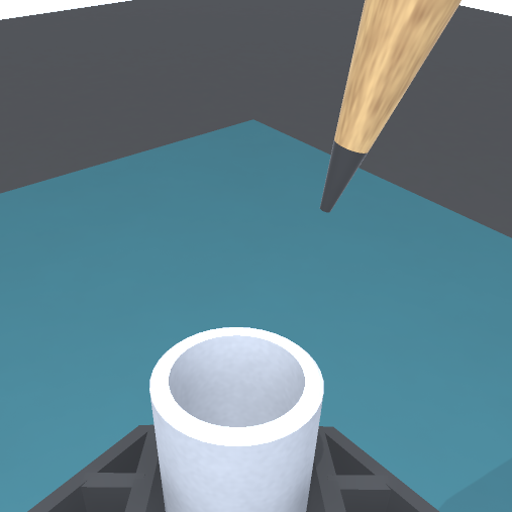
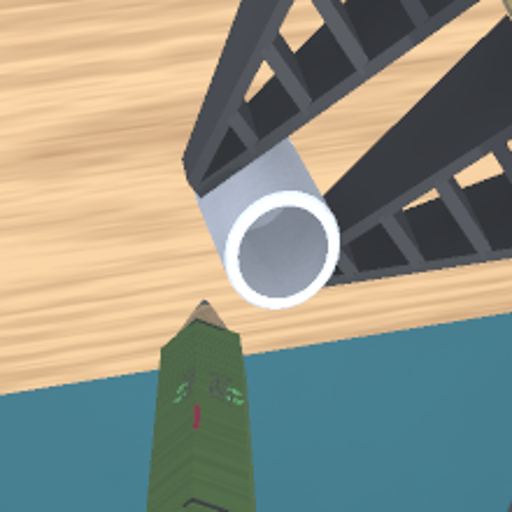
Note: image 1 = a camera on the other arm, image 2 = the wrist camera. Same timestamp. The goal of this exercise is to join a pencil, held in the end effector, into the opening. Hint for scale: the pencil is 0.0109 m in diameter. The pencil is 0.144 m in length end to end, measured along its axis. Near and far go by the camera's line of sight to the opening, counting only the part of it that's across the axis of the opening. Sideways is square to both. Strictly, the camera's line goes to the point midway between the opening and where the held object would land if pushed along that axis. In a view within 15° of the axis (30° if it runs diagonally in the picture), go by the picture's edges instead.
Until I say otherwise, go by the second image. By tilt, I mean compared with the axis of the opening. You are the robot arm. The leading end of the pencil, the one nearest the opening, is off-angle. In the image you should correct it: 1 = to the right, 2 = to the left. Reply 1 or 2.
2
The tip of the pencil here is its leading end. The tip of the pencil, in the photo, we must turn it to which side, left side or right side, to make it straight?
left
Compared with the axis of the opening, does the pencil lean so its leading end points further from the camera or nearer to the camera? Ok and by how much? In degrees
Further, 15°
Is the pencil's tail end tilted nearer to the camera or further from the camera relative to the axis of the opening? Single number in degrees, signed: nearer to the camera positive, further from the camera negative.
15
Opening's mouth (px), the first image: [236, 377]
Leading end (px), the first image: [325, 209]
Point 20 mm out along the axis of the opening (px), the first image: [238, 176]
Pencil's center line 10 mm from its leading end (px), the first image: [367, 104]
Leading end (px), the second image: [204, 303]
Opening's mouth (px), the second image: [283, 253]
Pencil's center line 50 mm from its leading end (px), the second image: [203, 438]
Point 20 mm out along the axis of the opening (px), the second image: [316, 321]
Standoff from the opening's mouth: 12.3 mm
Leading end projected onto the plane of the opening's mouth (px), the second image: [188, 262]
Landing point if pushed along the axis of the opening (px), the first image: [313, 313]
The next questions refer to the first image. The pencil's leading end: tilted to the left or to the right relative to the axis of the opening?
Left
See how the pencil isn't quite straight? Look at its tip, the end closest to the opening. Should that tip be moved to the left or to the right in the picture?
Right
